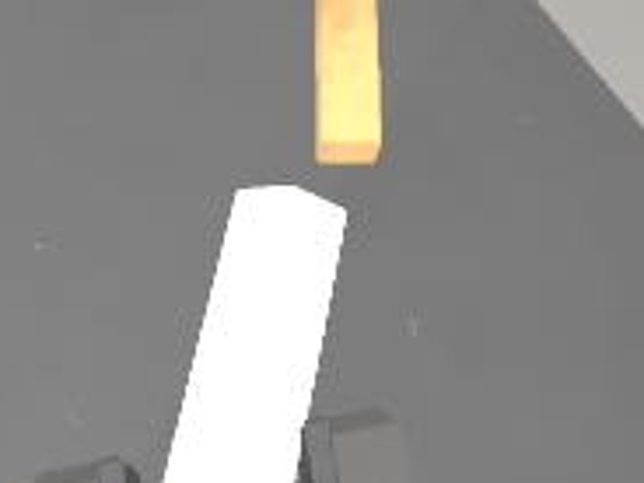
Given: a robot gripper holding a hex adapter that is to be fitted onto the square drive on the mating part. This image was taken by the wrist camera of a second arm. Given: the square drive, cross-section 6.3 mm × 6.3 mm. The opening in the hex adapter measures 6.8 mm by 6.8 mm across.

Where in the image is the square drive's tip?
(348, 152)

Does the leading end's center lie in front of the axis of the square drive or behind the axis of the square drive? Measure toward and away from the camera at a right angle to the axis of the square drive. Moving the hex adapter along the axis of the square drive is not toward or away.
behind

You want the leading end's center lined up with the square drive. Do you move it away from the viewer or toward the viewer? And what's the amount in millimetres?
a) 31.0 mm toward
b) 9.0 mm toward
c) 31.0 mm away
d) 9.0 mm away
b

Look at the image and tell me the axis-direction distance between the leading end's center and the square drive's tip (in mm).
3.6

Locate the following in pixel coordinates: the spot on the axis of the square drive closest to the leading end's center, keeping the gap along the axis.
(349, 184)

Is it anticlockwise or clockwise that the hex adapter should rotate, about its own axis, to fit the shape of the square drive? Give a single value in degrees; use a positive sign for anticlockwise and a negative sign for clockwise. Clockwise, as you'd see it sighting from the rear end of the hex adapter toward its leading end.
-2

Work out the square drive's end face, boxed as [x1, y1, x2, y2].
[316, 140, 382, 163]

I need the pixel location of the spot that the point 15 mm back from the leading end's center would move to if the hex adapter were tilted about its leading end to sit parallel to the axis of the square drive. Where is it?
(291, 344)

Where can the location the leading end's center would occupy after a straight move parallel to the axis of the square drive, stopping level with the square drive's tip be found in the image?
(291, 181)

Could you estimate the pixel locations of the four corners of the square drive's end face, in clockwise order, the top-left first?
(321, 140), (382, 142), (373, 163), (316, 162)

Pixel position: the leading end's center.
(291, 211)

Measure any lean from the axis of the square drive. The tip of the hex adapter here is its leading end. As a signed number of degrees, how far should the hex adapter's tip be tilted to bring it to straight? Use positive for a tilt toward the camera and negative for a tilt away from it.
+8°

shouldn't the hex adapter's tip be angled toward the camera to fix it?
yes

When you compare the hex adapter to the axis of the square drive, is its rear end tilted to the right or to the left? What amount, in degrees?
11° left

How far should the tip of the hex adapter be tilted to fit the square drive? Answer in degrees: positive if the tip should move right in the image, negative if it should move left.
-11°

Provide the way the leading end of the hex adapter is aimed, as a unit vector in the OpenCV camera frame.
[0.17, -0.86, 0.48]
